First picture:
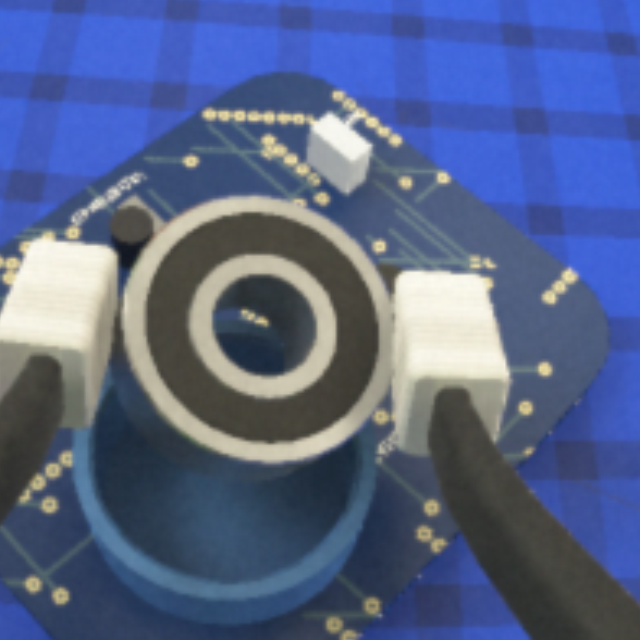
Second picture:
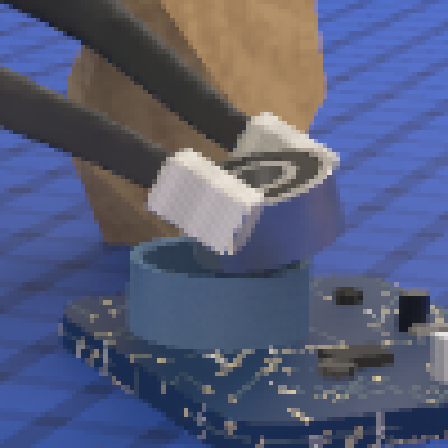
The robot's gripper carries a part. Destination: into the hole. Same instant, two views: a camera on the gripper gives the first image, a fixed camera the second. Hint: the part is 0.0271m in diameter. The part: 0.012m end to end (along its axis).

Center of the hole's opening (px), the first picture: (224, 452)
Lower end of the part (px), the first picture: (237, 355)
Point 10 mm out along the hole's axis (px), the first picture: (225, 415)
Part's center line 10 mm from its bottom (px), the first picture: (260, 329)
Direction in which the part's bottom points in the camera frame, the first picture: [-0.34, 0.48, 0.81]
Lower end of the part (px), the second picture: (270, 238)
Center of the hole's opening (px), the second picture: (220, 256)
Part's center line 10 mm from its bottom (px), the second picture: (258, 186)
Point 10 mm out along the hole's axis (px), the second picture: (222, 200)
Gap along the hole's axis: 4.4 mm
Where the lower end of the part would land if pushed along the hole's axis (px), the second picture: (269, 263)
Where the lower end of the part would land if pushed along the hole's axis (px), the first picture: (236, 373)

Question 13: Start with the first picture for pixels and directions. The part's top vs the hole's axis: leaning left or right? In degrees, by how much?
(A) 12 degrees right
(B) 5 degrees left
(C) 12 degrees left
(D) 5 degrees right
A

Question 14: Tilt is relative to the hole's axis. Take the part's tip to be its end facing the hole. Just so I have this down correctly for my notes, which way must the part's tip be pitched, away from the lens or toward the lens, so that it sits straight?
Toward

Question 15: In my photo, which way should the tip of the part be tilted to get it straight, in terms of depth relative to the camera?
Toward the camera

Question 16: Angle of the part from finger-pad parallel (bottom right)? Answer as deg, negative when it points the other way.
-13

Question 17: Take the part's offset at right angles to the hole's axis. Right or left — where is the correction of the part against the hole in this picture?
Left

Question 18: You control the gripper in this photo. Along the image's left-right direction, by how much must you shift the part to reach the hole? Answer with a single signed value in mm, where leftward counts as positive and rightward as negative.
+1.1 mm

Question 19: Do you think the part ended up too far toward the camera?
No

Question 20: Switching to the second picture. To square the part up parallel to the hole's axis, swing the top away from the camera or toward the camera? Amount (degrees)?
8 degrees away
